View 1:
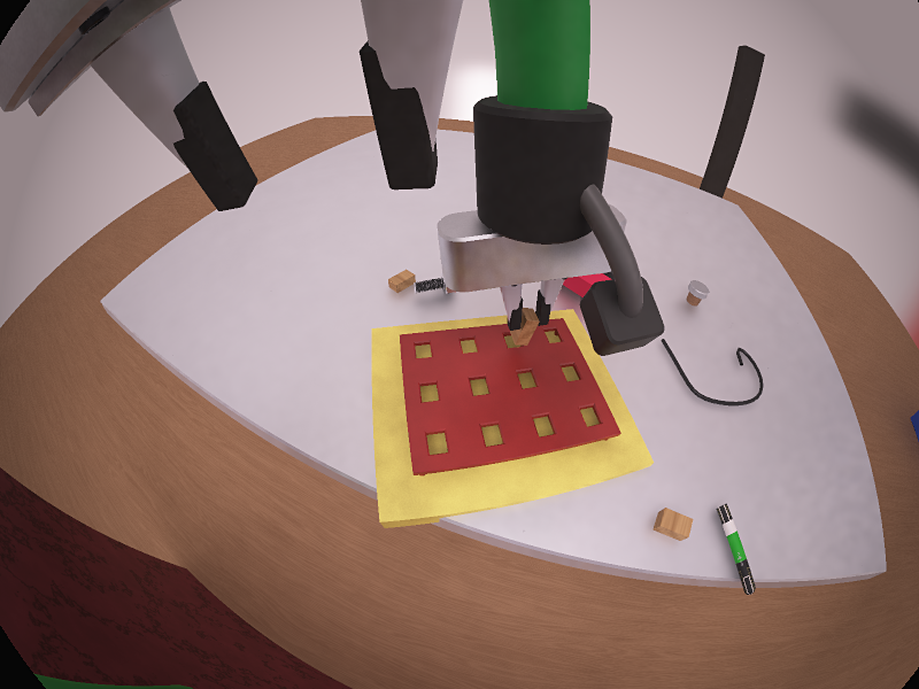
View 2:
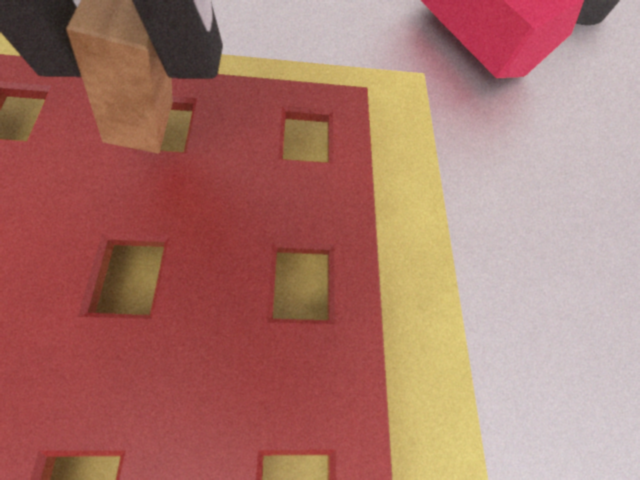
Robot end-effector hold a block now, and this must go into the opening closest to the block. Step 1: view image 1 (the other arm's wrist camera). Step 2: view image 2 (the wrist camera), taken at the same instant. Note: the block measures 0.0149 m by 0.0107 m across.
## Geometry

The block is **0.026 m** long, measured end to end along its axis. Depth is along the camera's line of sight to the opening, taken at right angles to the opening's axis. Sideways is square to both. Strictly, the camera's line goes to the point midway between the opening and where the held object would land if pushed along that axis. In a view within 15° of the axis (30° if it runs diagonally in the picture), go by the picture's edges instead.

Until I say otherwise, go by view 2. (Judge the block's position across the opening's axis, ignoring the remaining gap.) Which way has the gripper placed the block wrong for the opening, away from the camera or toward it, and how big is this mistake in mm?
Toward the camera, 9 mm.

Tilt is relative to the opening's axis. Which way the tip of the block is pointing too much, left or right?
It points too much to the left.

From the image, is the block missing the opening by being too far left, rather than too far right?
Yes

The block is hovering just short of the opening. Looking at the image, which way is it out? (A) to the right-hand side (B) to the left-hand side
B
